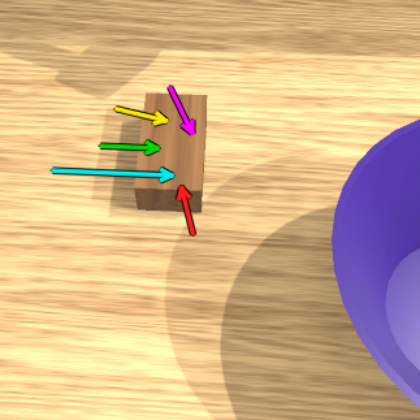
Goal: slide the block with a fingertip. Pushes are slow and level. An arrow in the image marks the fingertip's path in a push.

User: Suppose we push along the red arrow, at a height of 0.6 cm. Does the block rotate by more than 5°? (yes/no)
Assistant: no
